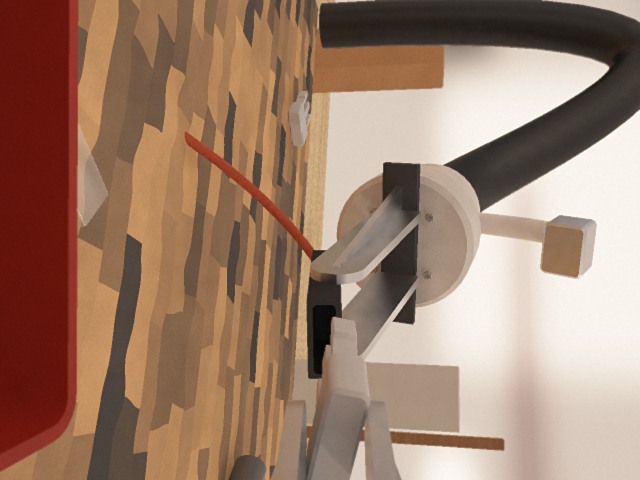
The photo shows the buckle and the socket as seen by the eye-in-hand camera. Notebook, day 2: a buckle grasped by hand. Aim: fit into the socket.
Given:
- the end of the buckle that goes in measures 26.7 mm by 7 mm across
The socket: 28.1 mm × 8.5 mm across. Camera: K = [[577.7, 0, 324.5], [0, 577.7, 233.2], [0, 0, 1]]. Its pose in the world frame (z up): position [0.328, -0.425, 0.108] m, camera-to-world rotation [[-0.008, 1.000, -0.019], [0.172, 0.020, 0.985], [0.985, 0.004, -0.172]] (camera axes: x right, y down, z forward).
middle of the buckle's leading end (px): (335, 353)
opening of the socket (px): (324, 340)
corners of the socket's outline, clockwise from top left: (312, 304), (335, 304), (336, 374), (313, 374)
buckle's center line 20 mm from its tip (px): (335, 388)
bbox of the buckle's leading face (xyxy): [316, 316, 355, 389]
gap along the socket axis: 33 mm
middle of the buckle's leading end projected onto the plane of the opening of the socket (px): (335, 311)
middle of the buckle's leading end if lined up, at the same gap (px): (322, 387)
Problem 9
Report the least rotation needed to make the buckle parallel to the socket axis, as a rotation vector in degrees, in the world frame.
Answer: [0, 0, 0]
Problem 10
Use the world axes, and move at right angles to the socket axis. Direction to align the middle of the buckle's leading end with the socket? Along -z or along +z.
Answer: -z
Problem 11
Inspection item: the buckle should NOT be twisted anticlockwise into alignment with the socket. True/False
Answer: False
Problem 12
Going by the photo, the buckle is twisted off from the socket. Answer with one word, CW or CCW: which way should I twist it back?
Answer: CCW
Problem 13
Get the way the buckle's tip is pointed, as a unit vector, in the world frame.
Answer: [-0.29, 0.94, -0.15]
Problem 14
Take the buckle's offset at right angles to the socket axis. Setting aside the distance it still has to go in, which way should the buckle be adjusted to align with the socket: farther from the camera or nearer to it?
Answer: Farther
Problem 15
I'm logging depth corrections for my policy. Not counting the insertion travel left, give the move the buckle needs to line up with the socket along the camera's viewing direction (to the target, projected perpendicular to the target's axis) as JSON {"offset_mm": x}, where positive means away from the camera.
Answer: {"offset_mm": 12}
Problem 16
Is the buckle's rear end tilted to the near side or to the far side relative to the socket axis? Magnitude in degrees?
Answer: 0°
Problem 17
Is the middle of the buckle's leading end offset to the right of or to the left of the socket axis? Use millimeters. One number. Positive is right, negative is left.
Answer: +4
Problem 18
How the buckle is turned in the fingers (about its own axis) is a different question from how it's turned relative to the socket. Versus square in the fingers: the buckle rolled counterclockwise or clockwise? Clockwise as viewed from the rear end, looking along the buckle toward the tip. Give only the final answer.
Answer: clockwise
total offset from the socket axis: 12 mm
